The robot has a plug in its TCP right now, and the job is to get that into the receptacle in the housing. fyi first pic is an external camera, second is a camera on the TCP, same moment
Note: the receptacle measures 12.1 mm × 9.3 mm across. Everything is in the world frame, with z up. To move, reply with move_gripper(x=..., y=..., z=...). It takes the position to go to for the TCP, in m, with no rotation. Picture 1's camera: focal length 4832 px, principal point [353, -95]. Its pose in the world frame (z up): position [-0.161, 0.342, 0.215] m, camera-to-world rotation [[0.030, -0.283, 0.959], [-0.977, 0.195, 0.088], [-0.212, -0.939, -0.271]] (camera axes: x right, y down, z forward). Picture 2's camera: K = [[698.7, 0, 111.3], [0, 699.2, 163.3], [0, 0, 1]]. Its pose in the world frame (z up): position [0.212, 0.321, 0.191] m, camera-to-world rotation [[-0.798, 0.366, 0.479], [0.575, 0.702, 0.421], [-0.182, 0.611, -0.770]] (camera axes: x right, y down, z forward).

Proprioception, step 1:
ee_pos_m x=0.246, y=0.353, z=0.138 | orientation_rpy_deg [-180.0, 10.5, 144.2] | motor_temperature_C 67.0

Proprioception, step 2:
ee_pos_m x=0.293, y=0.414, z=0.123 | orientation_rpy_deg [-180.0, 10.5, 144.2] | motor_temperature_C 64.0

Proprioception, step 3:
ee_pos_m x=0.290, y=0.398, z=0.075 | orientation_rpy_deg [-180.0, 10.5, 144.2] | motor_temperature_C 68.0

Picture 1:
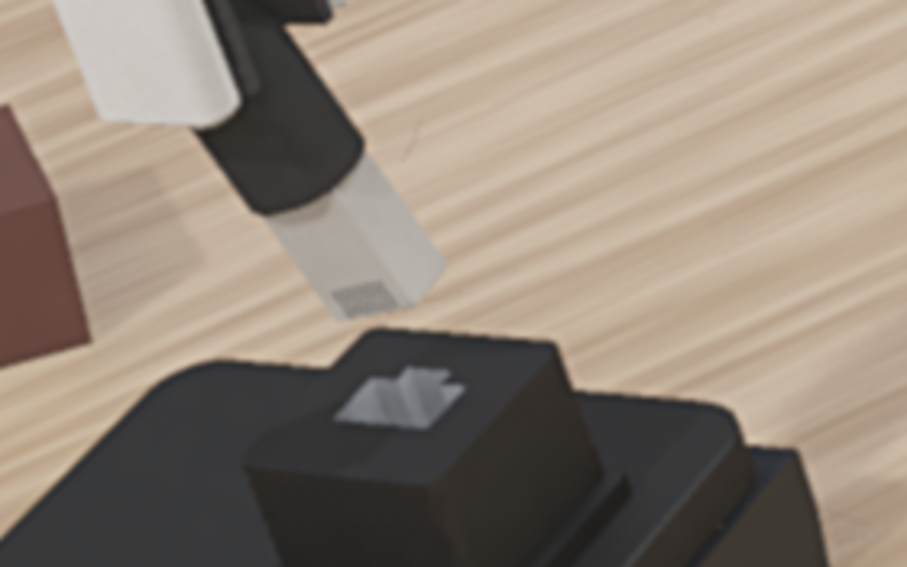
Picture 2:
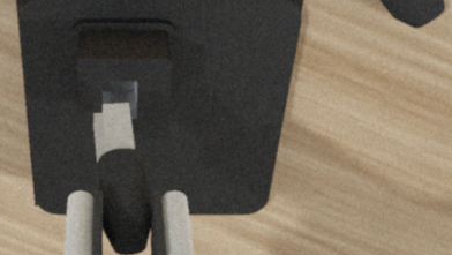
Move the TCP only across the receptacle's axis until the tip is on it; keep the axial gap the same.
move_gripper(x=0.289, y=0.401, z=0.075)
